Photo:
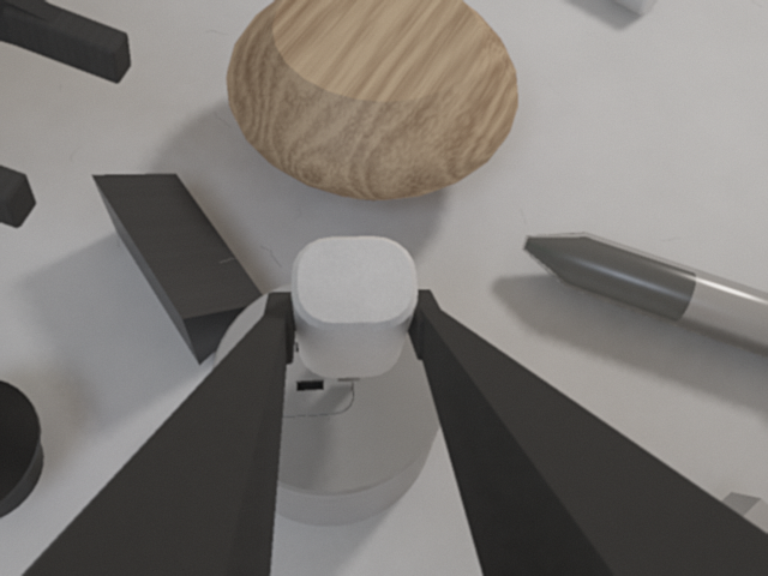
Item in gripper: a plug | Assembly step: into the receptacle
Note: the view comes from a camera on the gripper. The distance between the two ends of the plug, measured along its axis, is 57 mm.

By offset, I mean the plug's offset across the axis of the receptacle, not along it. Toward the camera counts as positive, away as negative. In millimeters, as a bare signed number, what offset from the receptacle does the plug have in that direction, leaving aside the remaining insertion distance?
-1.0

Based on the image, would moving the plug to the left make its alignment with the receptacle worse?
No

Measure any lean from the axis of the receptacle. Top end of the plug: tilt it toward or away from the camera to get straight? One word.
away

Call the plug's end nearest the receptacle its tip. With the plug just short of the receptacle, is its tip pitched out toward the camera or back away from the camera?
Back away from the camera
